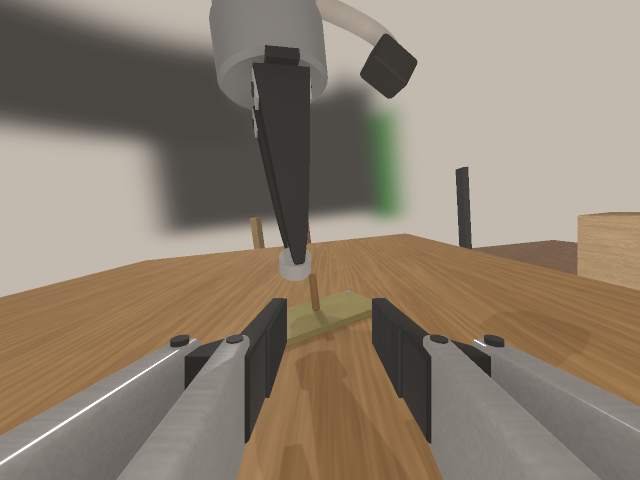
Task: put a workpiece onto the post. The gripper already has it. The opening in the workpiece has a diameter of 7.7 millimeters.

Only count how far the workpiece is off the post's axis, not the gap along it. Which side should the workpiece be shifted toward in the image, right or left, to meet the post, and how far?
Right, 13.7 mm
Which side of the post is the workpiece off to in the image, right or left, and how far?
Left, 13.7 mm
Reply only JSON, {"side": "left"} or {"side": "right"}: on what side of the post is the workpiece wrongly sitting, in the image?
{"side": "left"}
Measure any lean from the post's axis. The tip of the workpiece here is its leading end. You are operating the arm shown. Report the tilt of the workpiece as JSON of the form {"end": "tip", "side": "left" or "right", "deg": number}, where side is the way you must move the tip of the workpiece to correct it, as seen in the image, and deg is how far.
{"end": "tip", "side": "right", "deg": 6}
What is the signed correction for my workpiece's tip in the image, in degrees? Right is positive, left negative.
6°
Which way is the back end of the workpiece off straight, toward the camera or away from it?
Toward the camera, by 29°.
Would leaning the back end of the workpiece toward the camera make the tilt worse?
Yes
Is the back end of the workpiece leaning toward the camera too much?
Yes
